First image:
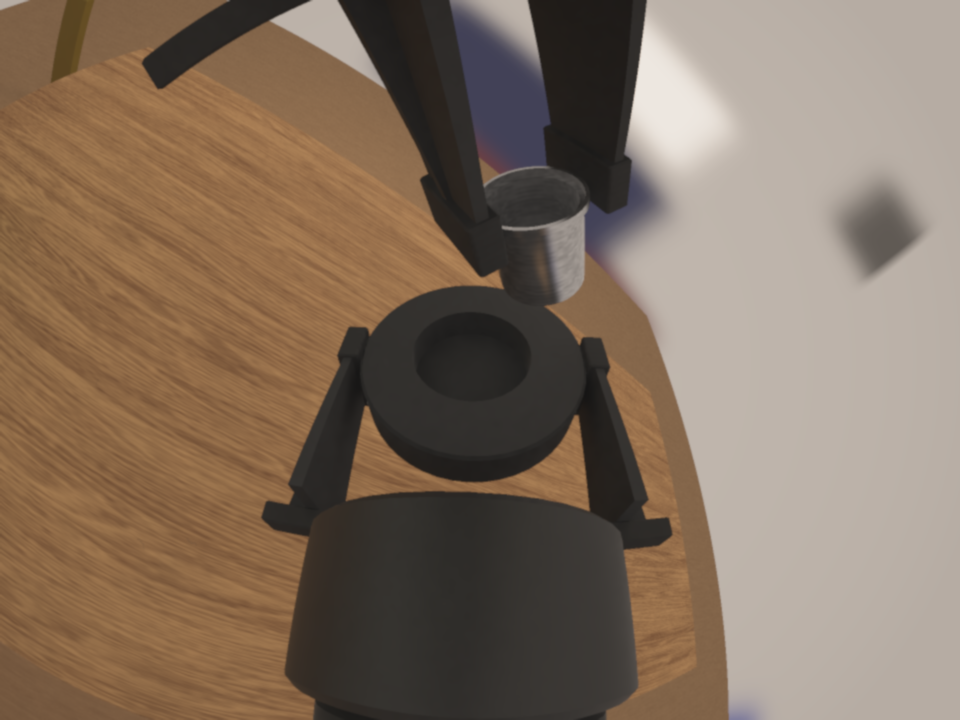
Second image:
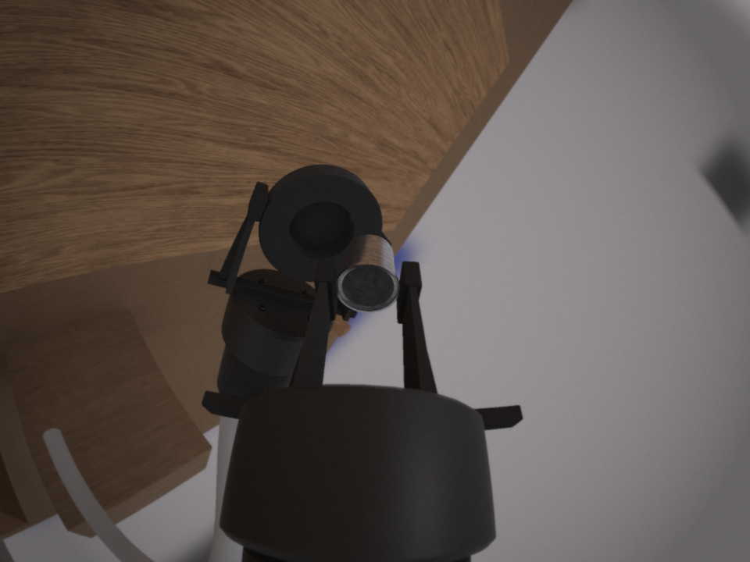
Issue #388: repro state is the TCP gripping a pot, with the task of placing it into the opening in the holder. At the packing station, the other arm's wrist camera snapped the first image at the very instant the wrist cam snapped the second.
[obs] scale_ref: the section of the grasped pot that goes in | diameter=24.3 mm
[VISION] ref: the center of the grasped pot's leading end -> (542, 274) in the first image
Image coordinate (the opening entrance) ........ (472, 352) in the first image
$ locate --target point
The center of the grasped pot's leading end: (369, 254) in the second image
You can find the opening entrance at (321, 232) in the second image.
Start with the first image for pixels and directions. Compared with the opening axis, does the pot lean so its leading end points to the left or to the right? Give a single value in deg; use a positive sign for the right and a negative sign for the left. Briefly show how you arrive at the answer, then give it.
Leading end at (542, 274)
20 mm back along its center line: (534, 219)
If it were straight, that would be at (553, 213)
The difference has a component of 18.9 px to the left
At about 3.91 px/mm, that's 18.9 / 3.91 = 4.8 mm
Its back end leans asin(4.8 / 20) = 14° that way, so its leading end points to the right
Final answer: 14
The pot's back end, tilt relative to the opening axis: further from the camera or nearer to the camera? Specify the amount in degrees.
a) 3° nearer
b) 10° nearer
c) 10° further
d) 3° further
b
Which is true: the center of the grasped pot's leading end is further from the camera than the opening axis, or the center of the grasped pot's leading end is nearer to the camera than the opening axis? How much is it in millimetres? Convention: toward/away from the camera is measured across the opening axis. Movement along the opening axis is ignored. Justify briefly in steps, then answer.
The first image: leading end at (542, 274), opening at (472, 352)
The second image: leading end at (369, 254), opening at (321, 232)
Let g be the gap along the axis, d the offset away from the first image's camera, and s the offset to the right in the first image
s ≈ 18.3 mm
In the first image it looks 23.3 mm out along the axis: 0.67 g + 0.74 d - 0.09 s = 23.3
In the second image it looks 17.7 mm out along the axis: 0.51 g - 0.61 d + 0.61 s = 17.7
Solving: g = 25.5 mm, d = 10.6 mm
Final answer: 10.6 mm further
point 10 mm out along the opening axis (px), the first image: (473, 329)
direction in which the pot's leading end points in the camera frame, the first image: [0.22, 0.53, 0.82]
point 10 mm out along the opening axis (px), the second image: (324, 241)
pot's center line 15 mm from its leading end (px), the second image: (368, 272)
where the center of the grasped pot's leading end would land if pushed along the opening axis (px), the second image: (357, 230)
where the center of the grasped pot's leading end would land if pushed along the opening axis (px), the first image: (530, 335)
